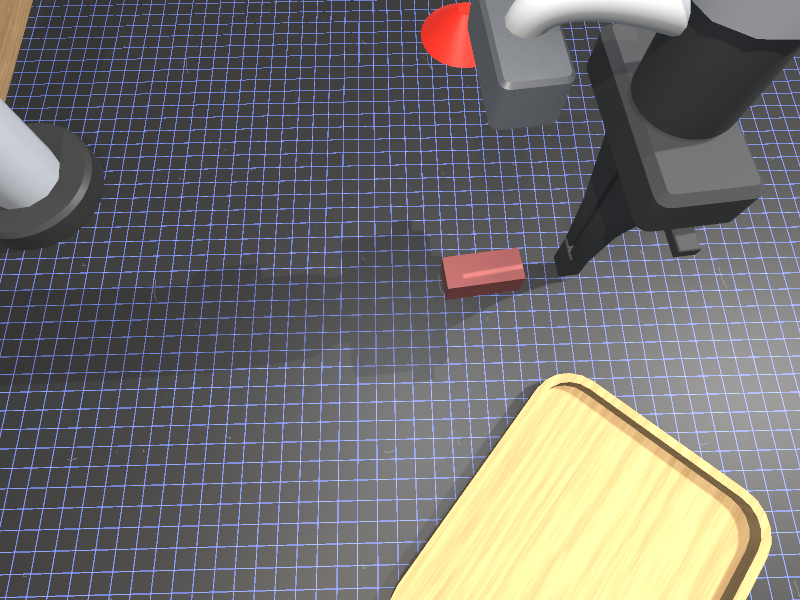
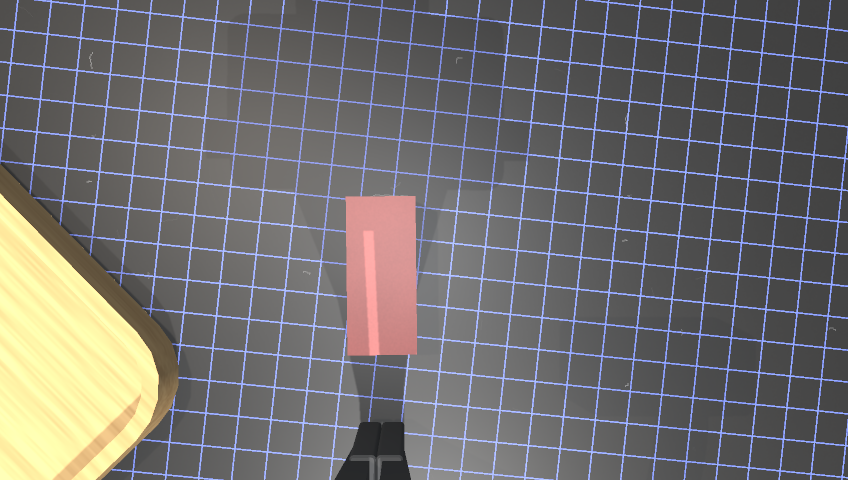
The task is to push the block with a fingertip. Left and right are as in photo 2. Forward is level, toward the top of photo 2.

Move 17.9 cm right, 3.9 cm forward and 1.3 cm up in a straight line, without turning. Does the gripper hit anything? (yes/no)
no
